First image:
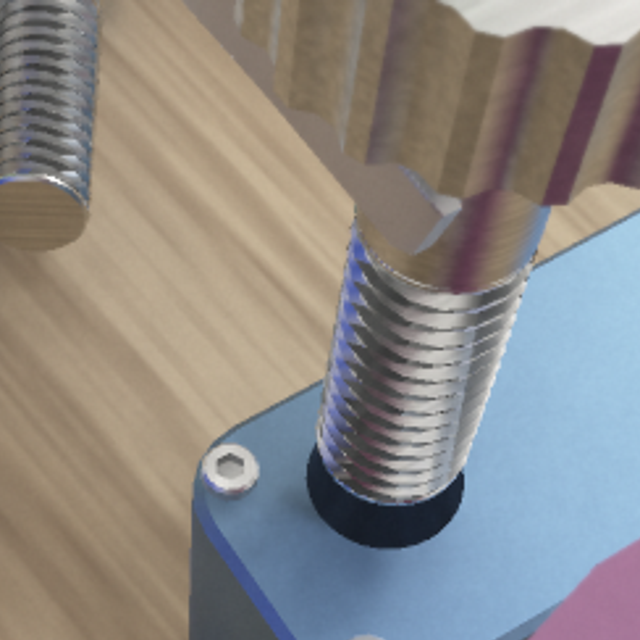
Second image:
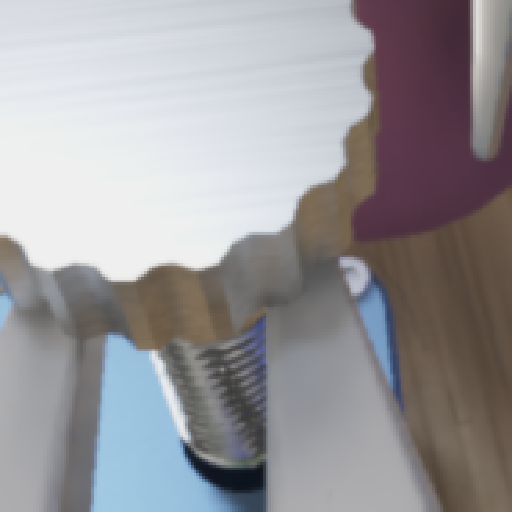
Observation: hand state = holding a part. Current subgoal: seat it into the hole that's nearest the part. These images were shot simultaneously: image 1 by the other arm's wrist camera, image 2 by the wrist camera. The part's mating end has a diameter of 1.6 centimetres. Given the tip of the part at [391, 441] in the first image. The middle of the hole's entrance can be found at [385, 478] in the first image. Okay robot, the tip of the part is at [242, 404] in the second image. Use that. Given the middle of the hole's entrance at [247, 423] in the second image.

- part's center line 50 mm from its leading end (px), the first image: [484, 75]
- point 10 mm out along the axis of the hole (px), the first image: [397, 427]
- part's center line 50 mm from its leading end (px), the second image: [187, 201]
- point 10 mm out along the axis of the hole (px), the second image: [239, 391]
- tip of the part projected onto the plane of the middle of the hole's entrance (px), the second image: [248, 426]
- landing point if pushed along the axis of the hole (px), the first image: [383, 475]
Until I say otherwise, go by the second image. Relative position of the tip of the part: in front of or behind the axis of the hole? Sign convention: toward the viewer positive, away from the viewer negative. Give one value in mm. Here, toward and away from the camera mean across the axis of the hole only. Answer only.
0
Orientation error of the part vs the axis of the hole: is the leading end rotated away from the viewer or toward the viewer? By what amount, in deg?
0 degrees
